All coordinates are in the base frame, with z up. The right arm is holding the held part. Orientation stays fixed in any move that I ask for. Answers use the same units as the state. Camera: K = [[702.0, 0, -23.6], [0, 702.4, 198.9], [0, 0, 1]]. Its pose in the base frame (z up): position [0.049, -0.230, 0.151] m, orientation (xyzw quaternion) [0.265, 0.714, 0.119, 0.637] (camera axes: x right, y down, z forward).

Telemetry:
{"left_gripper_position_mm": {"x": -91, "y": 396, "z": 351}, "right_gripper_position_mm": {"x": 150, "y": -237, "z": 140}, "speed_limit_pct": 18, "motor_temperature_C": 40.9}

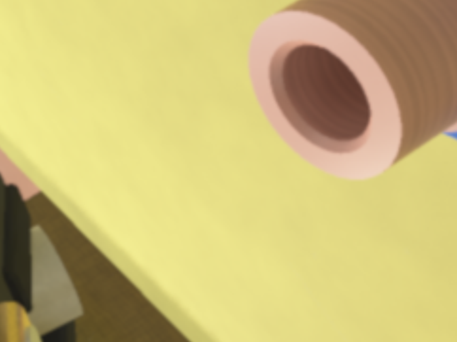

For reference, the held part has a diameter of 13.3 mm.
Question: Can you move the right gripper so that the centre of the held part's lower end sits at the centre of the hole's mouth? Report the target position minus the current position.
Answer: {"x": 1, "y": -1, "z": -47}
